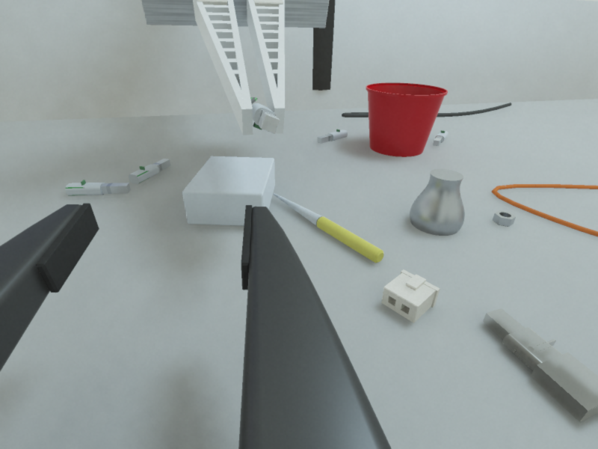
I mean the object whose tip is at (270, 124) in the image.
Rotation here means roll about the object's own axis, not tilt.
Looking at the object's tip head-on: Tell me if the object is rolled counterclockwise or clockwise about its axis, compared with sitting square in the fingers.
clockwise
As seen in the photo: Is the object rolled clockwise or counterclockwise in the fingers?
clockwise
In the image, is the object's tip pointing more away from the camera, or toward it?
toward
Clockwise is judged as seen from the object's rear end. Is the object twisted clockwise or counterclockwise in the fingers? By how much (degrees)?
23.1 deg counterclockwise
